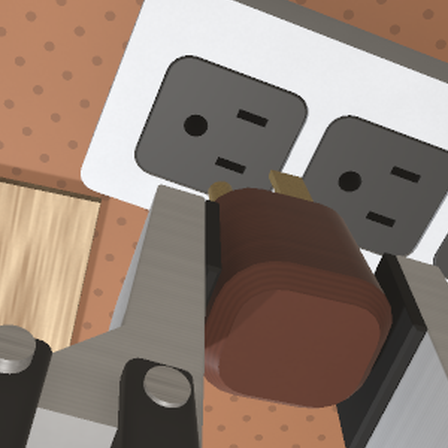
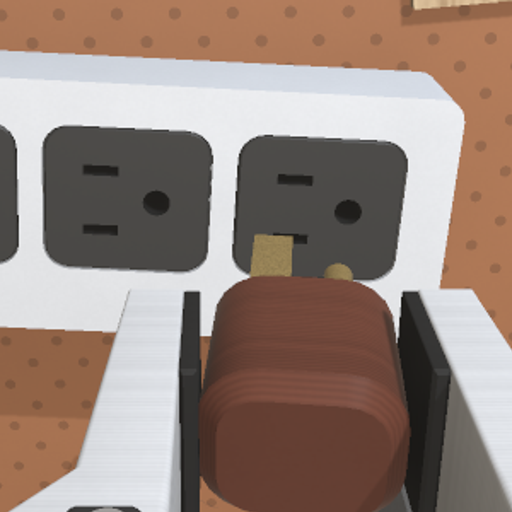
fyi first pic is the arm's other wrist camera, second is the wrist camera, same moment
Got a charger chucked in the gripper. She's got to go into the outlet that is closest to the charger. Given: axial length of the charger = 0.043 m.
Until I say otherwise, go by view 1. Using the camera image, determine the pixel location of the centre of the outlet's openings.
(220, 134)

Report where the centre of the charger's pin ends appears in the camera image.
(248, 198)

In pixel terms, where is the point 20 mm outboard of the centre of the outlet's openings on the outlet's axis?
(221, 178)

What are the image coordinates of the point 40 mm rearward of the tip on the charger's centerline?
(294, 336)

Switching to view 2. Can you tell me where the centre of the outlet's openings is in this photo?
(318, 210)

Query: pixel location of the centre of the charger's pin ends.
(303, 272)

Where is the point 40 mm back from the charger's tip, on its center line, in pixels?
(301, 445)

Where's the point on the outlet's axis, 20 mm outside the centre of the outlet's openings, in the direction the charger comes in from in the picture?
(331, 259)

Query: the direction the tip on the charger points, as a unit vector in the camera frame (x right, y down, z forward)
[0.10, -0.37, 0.93]

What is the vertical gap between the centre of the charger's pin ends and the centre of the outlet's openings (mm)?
24.7 mm

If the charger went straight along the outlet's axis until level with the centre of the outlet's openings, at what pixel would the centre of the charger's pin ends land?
(290, 211)

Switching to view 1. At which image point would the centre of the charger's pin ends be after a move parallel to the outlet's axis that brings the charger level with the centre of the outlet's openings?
(243, 141)

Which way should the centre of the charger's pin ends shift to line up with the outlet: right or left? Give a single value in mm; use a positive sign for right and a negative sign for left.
-5.1

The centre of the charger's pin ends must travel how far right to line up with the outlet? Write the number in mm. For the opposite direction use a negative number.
-5.1

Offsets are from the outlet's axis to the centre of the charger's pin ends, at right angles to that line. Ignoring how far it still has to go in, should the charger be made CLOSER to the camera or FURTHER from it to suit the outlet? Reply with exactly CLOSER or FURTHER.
CLOSER

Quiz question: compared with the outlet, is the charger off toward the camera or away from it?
Away from it

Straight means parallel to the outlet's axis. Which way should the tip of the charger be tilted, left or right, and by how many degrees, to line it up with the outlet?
Right, 7 degrees

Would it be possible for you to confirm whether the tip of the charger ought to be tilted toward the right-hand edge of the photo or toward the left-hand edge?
It ought to be tilted toward the right-hand edge.

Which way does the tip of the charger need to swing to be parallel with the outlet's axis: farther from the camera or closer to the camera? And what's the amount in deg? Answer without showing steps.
Closer, 1°

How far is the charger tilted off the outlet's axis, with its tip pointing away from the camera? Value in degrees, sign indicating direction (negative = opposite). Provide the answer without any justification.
1

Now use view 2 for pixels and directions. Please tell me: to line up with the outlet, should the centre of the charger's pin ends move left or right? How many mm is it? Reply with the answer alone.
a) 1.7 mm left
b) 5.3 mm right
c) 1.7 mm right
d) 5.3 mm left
b
